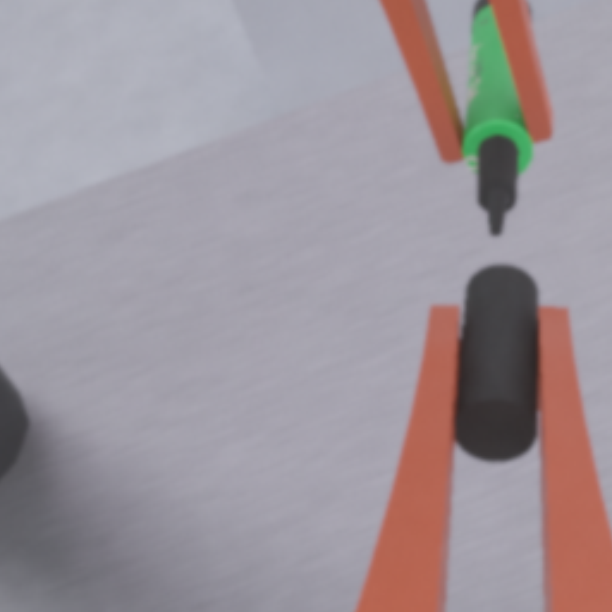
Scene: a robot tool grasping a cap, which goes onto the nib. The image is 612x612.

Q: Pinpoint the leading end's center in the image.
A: (502,293)

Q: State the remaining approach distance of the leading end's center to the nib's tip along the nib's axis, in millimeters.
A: 19.8 mm

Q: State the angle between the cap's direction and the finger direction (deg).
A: 4°

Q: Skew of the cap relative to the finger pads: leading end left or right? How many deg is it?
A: Right, 1°

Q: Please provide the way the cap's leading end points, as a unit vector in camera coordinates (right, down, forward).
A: [0.04, -0.56, 0.83]

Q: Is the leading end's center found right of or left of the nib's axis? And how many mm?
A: Right, 1.3 mm

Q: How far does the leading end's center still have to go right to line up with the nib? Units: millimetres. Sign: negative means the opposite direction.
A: -1.3

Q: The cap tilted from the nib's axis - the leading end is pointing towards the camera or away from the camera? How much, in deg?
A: 0°

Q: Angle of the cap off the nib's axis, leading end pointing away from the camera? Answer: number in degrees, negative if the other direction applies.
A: 0

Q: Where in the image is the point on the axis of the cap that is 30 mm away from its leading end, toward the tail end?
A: (495,416)

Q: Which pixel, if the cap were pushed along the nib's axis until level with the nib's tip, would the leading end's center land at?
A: (503,226)
